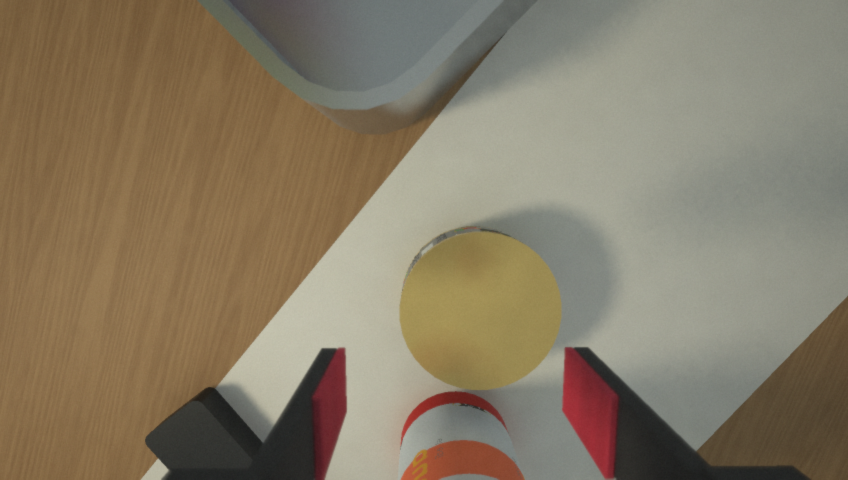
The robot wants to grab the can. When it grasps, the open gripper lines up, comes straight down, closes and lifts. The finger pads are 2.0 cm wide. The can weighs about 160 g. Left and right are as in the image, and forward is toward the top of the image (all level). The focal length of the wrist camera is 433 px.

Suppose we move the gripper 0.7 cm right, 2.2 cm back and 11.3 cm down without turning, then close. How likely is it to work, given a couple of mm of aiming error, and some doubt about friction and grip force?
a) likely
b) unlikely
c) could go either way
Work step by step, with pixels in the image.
Open fingertips: (394, 327) and (508, 327)
Their height above the table: 1.8 cm
Way in: a finger hits the can at (519, 319).
Answer: b
